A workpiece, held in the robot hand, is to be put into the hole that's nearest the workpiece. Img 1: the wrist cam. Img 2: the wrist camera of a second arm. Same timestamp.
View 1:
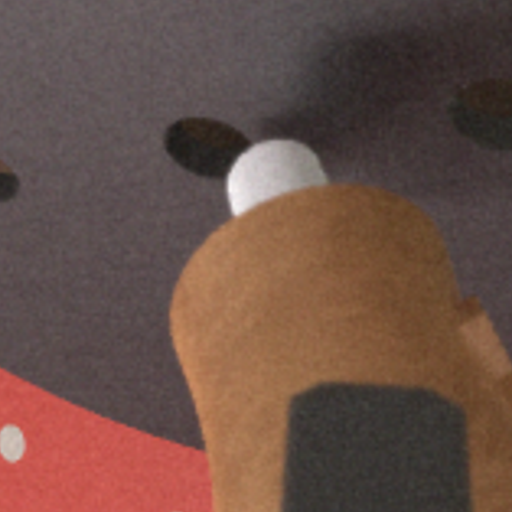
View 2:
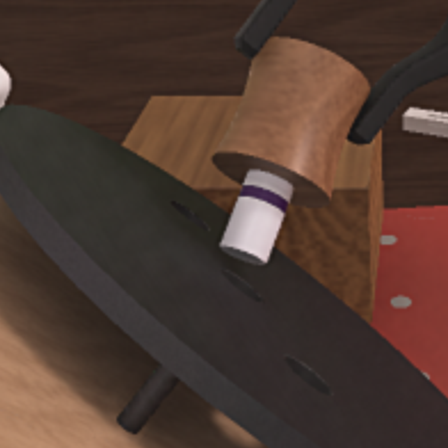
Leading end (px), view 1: x=274, y=176
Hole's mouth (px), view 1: x=209, y=149
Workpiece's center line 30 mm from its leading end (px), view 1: x=332, y=359
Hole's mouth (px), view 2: x=242, y=285
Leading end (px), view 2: x=242, y=255
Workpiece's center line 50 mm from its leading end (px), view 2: x=306, y=86
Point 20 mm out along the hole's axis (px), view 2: x=290, y=224
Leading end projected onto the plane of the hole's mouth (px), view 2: x=232, y=269
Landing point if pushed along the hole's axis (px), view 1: x=280, y=149
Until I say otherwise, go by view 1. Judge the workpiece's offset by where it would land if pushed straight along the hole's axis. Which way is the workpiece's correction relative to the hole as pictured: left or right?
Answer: Left
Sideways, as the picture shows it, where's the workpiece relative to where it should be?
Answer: Too far right
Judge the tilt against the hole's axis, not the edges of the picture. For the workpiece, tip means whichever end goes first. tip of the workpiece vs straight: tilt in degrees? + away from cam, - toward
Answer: +19°
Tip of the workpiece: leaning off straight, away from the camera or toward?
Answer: Away
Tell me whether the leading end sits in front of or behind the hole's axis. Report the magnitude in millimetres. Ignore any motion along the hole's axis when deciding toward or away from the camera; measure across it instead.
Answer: In front, 4.7 mm
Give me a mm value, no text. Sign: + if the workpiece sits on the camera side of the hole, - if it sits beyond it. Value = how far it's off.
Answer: 4.7
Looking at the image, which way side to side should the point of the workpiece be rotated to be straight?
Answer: Right
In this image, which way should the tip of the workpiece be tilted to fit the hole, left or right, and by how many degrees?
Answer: Right, 20 degrees
